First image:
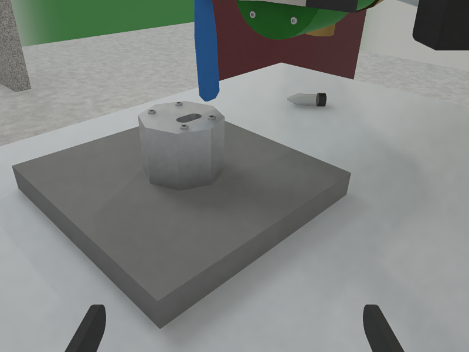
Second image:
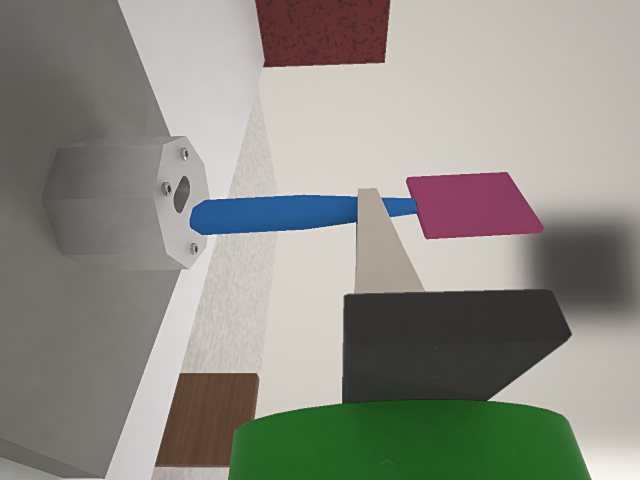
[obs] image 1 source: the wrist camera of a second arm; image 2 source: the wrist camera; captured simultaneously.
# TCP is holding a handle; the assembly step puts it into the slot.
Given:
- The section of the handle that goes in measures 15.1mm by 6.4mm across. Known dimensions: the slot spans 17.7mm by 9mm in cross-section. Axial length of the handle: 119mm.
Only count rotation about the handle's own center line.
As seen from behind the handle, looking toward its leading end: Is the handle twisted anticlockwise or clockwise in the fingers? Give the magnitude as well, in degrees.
clockwise, 4.2°
